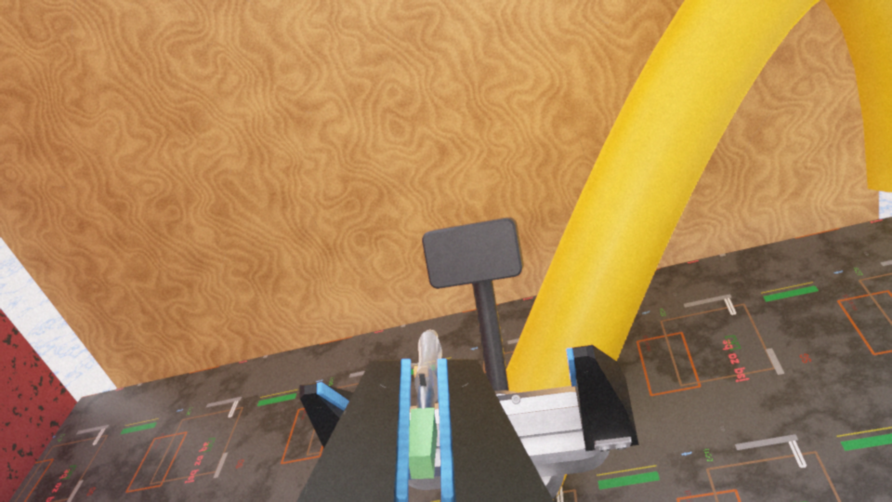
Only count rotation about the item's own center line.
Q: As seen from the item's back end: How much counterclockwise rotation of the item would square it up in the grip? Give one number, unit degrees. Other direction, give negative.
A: -6
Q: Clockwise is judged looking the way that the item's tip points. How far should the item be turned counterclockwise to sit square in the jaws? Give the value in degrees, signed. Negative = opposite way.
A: -6
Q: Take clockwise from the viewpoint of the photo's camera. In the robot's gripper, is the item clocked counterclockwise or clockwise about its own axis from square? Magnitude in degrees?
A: counterclockwise, 6 degrees
